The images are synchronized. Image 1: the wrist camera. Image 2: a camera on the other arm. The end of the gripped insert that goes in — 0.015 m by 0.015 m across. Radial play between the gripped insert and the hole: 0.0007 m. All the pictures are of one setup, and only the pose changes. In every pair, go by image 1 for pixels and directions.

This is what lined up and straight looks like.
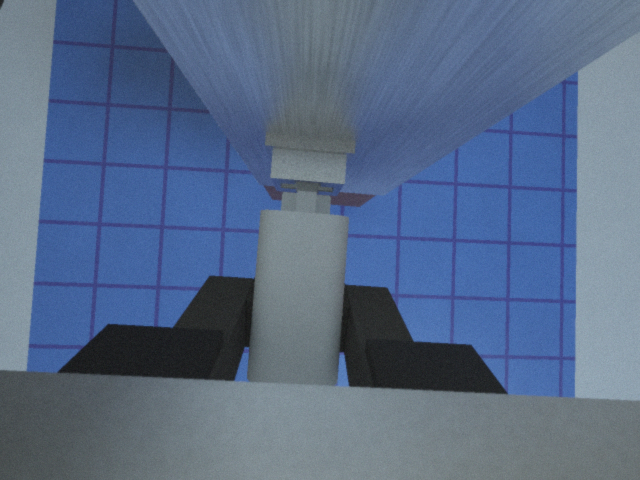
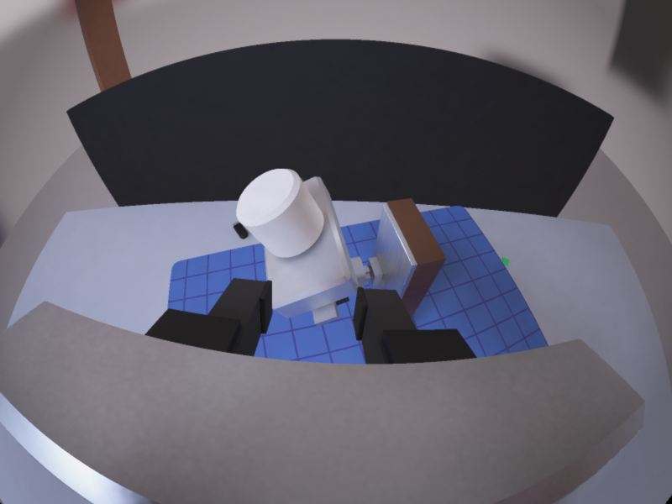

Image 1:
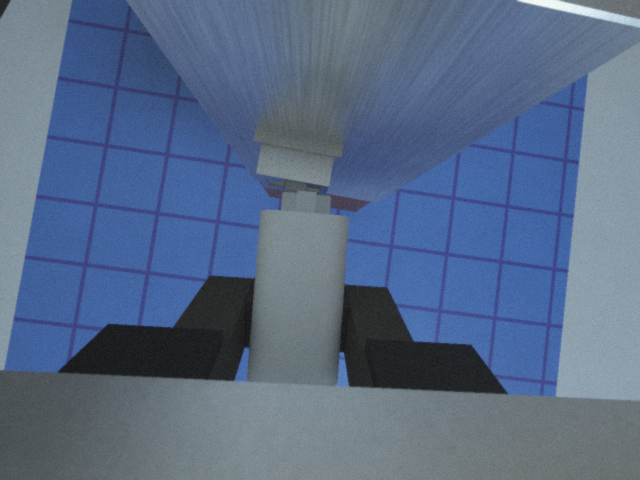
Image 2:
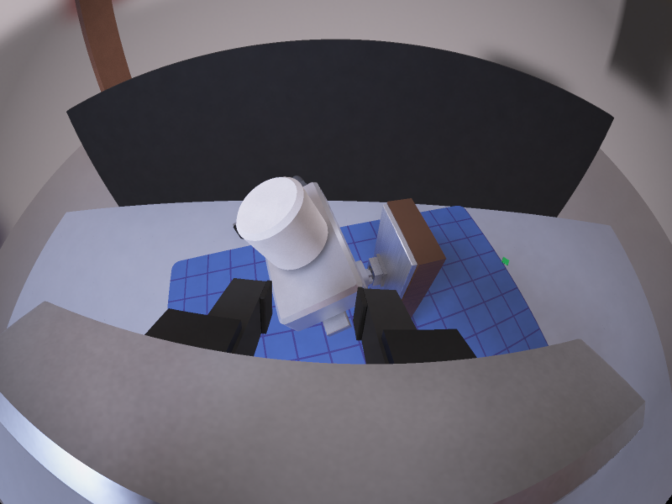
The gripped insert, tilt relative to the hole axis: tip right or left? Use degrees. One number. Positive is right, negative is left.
-5.4
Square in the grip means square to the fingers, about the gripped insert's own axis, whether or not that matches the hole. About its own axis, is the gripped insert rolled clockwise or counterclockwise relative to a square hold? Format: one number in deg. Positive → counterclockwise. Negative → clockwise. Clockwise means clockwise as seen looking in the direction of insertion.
0.0
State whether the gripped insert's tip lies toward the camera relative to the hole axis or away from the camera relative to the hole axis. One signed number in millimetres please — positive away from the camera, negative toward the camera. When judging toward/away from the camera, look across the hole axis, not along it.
-1.2
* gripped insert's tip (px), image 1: (306, 195)
